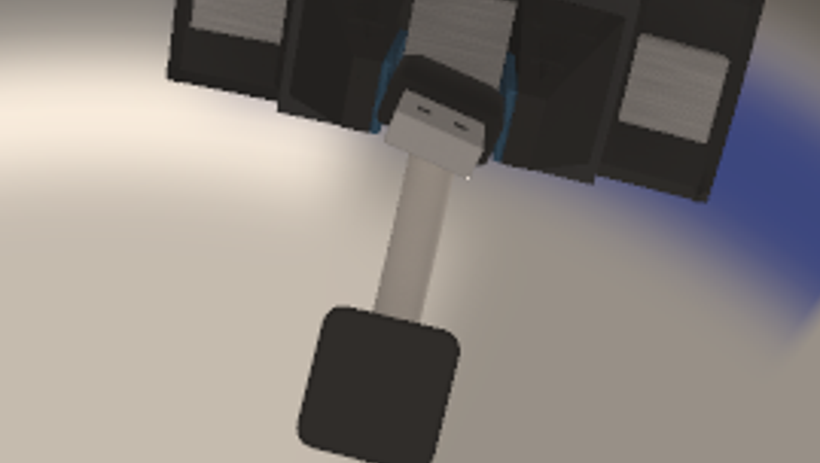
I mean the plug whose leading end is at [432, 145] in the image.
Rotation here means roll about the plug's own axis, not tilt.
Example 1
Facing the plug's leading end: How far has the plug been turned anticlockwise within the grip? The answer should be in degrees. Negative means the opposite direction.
-11.3
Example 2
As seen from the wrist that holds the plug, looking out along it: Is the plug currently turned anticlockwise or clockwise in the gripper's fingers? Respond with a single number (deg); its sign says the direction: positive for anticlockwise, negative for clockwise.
+11.3
